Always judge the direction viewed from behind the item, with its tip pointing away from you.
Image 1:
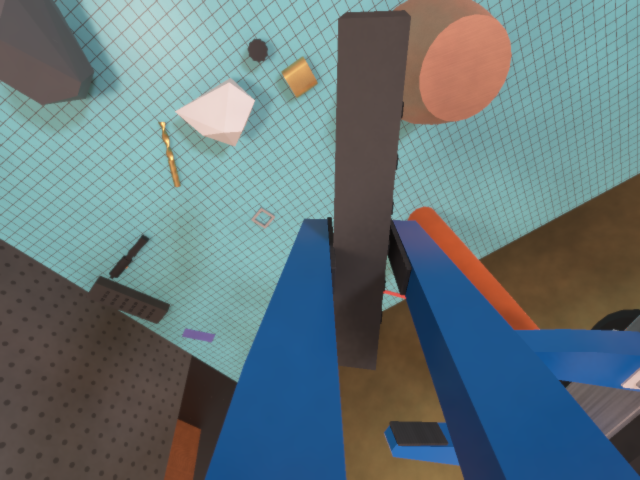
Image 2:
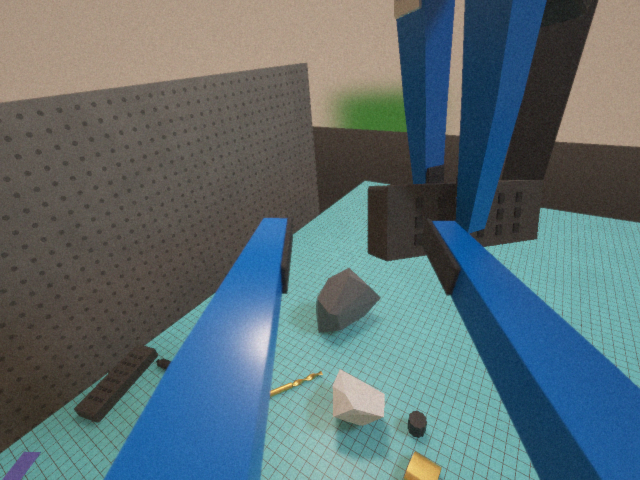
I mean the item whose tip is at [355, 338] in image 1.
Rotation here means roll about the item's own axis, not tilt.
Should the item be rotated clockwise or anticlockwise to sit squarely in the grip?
anticlockwise
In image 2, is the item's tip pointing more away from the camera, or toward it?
toward
